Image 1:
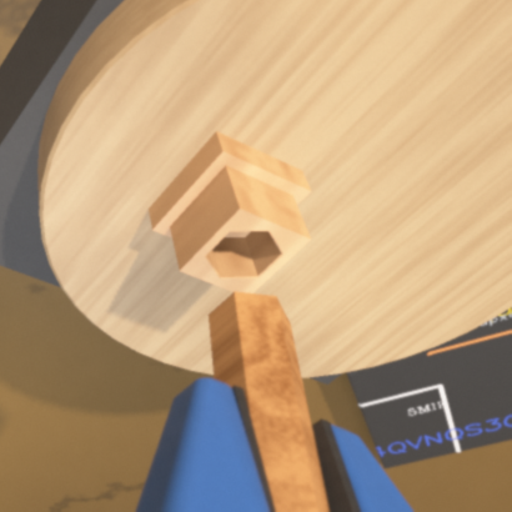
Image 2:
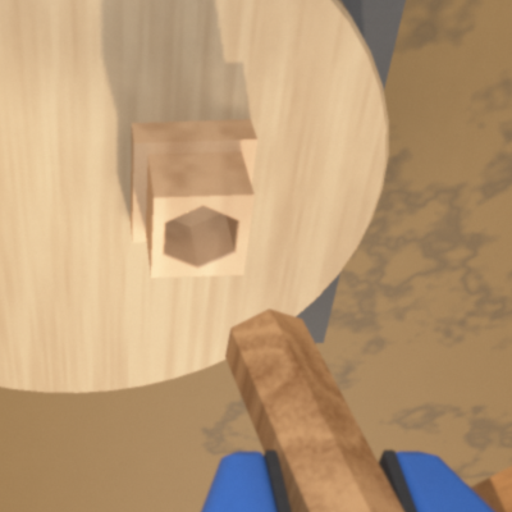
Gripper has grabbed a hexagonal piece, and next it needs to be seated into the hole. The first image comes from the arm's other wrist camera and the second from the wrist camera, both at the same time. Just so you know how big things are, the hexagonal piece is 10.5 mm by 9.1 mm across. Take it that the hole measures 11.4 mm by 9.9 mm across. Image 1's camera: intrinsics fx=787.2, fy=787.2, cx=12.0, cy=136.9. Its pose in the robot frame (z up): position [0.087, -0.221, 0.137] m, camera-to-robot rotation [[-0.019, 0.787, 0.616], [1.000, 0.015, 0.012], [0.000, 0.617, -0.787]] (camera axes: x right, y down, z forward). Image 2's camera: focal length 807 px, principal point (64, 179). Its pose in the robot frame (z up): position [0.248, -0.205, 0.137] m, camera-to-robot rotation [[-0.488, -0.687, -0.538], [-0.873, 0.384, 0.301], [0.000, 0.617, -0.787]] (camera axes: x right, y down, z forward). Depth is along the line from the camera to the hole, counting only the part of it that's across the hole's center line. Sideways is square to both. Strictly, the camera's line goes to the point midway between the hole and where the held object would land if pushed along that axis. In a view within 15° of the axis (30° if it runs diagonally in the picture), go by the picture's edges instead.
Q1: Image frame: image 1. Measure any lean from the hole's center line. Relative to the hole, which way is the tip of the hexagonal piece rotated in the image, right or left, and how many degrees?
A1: Right, 6 degrees
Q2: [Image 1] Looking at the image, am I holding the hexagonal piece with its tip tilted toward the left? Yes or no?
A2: No
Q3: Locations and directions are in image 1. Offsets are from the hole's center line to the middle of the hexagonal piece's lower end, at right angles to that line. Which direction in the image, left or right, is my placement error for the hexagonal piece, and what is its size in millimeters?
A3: Left, 1.9 mm
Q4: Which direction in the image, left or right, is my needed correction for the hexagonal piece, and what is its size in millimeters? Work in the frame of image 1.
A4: Right, 1.9 mm
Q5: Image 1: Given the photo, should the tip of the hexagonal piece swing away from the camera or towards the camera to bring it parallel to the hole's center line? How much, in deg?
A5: 7° towards
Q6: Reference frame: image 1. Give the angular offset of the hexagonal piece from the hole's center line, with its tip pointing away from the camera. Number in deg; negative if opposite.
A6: 7
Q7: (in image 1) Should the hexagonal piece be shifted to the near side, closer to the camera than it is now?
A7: No
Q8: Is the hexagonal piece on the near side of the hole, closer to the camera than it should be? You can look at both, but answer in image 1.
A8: Yes
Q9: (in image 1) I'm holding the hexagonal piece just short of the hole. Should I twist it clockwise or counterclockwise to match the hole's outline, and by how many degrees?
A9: Counterclockwise, 2 degrees.
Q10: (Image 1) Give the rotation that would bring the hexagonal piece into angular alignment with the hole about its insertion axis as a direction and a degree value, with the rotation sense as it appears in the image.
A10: anticlockwise 2 deg
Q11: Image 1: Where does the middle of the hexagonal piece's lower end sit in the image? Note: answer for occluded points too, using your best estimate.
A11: (248, 317)
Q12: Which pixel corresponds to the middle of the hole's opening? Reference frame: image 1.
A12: (244, 255)
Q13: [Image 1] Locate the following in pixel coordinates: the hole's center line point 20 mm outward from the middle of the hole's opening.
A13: (279, 368)
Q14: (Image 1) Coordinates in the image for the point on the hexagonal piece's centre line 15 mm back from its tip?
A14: (262, 413)
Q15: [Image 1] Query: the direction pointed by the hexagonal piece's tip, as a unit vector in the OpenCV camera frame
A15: [0.14, -0.54, 0.83]
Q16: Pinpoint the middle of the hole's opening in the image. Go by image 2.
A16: (200, 237)
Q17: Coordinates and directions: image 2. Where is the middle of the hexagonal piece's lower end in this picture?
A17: (262, 336)
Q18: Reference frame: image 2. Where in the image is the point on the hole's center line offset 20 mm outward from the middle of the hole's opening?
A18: (223, 352)
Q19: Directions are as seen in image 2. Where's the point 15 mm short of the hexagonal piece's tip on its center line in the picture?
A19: (311, 441)
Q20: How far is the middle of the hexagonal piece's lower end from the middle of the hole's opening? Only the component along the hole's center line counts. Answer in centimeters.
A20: 1.57 cm
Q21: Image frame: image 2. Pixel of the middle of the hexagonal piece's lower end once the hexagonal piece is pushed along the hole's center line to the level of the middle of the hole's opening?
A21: (240, 249)
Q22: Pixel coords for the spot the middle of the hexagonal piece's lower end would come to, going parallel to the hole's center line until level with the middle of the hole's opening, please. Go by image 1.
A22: (223, 232)
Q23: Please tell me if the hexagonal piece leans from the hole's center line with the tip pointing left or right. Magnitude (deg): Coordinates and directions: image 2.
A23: 9° left
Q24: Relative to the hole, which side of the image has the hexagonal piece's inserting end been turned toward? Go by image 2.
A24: Left
